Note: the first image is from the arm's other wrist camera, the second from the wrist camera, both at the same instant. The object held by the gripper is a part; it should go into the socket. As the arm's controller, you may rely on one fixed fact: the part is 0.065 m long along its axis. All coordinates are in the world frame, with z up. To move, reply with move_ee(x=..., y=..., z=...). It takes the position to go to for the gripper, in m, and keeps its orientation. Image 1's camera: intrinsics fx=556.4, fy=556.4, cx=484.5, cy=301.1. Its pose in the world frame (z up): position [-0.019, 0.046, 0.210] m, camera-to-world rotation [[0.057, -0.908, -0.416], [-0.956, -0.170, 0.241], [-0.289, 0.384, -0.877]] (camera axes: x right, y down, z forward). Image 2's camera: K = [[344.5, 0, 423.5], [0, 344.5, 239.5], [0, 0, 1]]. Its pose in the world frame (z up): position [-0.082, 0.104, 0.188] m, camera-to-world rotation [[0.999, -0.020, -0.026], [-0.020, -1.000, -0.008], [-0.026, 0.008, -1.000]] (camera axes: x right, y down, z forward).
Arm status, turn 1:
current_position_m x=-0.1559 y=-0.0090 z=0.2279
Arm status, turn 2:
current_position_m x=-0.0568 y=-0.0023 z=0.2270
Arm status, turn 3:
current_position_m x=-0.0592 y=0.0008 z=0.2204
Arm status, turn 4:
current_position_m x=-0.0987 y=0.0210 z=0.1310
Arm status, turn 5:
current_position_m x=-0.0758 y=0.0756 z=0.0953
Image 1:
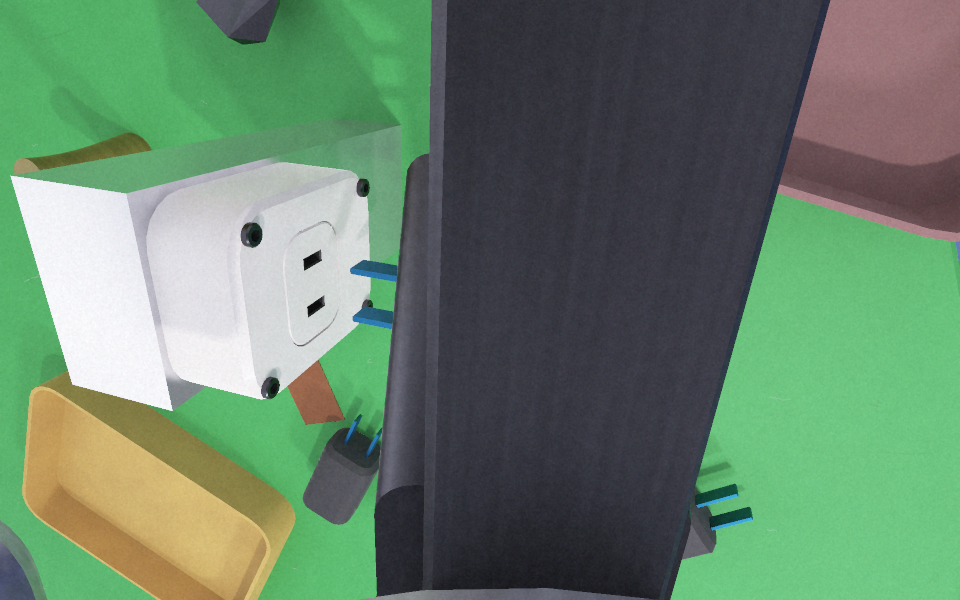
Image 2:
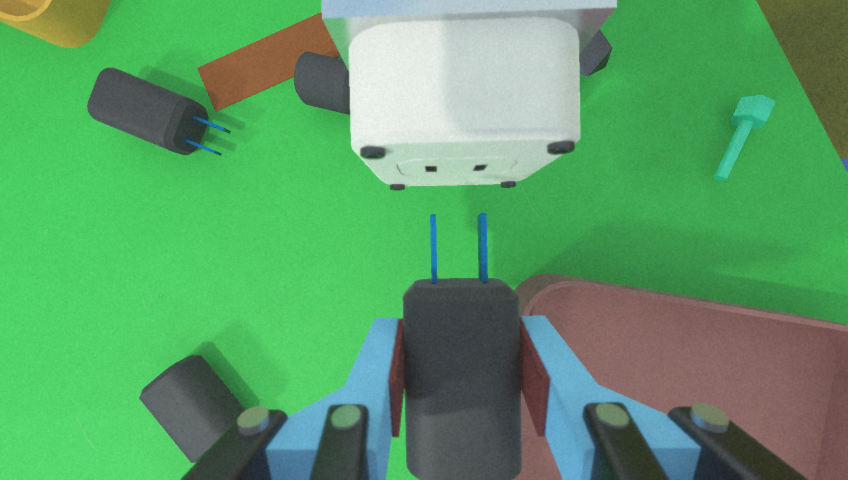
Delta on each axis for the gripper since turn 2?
x=-0.0190 y=0.0779 z=-0.1317
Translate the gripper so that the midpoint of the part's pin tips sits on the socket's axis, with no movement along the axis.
move_ee(x=-0.0760, y=0.0756, z=0.0953)
